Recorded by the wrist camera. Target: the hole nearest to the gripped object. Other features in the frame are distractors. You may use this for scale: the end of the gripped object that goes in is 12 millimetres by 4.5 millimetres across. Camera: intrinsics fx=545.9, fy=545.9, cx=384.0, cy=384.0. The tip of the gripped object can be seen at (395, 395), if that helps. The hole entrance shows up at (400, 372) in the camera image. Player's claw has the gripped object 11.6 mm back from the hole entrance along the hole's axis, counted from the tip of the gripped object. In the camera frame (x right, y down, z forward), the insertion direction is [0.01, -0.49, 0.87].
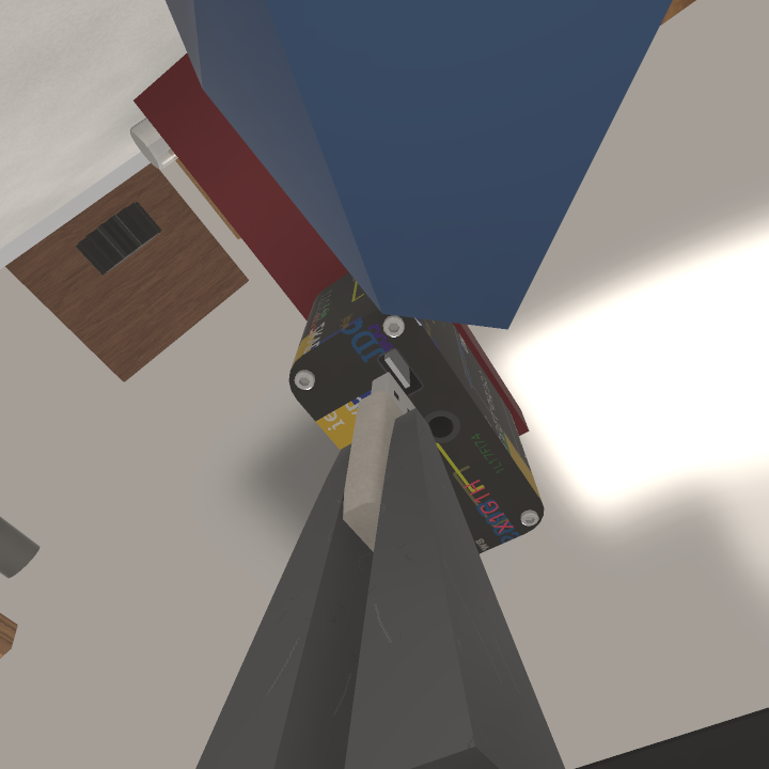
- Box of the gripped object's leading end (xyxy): [372, 371, 417, 418]
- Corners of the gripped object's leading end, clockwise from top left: (372, 380), (388, 371), (417, 409), (401, 418)
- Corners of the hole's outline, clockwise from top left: (377, 358), (395, 348), (423, 386), (405, 396)
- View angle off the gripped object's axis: 31.9°
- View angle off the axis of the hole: 28.4°
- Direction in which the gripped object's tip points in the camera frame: [0.05, -0.51, 0.86]
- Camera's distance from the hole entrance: 13.4 cm
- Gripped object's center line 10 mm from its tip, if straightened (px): (395, 419)
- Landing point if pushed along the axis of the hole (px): (394, 371)
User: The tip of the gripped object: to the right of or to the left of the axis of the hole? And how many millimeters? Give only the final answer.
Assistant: Left, 1 mm
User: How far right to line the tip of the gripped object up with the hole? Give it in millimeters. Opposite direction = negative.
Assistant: 1
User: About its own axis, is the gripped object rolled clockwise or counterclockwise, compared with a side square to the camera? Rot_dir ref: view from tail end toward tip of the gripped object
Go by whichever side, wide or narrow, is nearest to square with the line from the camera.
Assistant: Counterclockwise
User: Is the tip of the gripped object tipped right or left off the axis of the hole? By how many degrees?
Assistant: Right, 1.9°
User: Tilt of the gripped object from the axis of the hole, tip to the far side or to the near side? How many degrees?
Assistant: Near side, 1.1°
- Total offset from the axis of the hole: 1 mm
